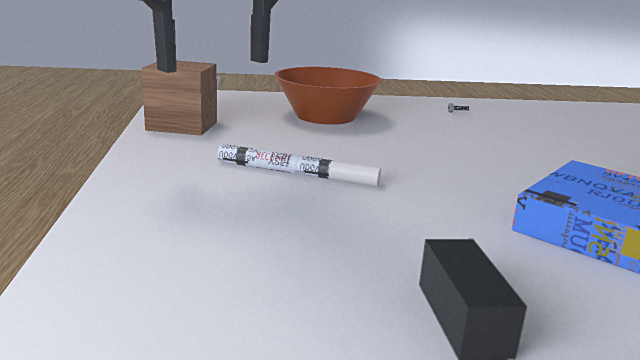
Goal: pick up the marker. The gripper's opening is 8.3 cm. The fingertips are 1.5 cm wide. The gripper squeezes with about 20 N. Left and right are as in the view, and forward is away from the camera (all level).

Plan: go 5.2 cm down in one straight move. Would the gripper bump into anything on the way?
No
